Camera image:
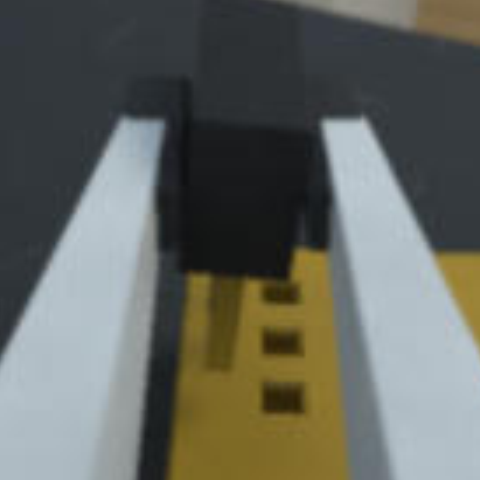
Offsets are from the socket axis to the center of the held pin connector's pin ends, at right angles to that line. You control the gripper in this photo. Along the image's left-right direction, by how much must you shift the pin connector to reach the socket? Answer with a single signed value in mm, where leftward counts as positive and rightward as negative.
-8.7 mm

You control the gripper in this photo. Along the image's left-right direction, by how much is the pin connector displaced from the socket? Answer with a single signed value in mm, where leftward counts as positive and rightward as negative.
+8.7 mm

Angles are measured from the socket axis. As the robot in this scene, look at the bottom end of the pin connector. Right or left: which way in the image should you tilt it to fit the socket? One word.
right
